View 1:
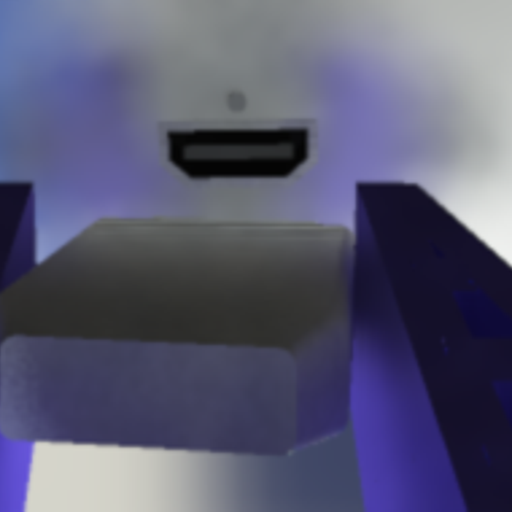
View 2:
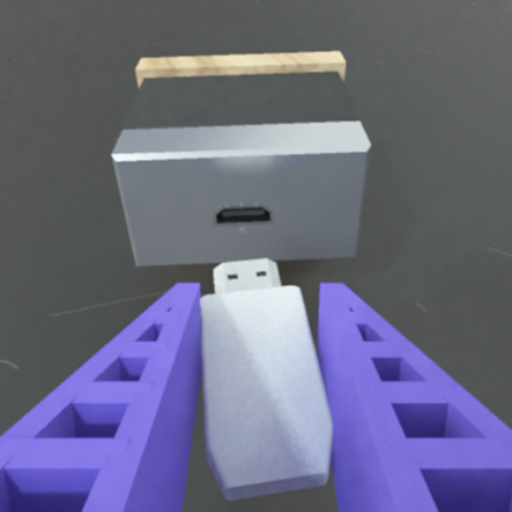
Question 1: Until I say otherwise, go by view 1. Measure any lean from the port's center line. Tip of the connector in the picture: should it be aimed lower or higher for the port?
higher

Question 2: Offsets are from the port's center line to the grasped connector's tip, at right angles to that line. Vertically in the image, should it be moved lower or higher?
Higher

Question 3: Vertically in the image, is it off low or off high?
Low

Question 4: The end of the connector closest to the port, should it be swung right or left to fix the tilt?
It should be swung left.
